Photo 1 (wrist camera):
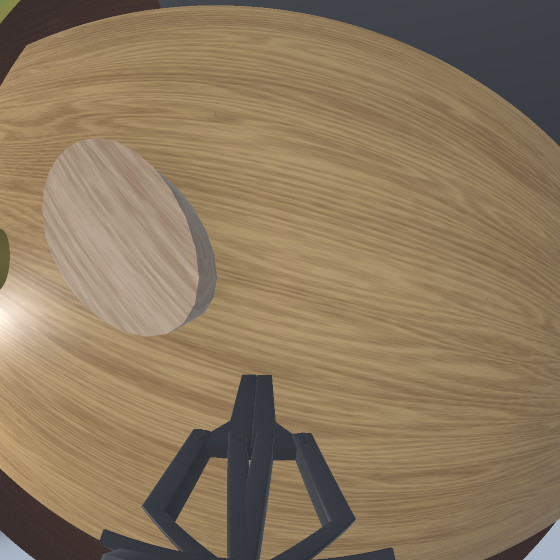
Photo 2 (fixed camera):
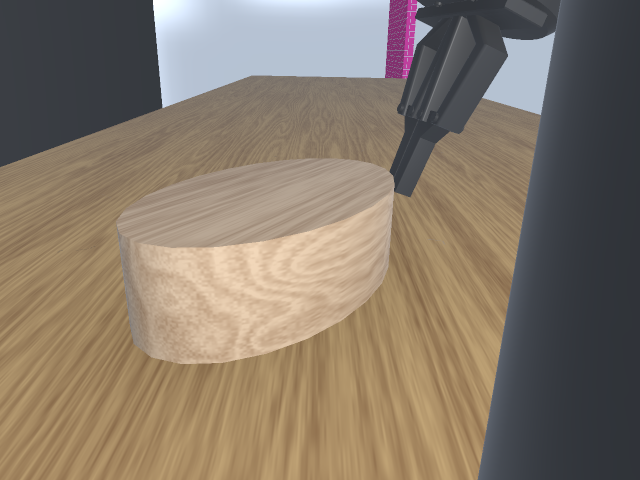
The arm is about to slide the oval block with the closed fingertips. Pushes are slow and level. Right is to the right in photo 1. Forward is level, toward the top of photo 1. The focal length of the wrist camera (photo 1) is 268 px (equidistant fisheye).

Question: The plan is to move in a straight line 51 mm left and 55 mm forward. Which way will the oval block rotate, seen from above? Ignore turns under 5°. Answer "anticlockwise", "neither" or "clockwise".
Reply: neither

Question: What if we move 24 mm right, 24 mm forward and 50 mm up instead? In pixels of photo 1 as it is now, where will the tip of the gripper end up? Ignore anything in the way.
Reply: (319, 372)
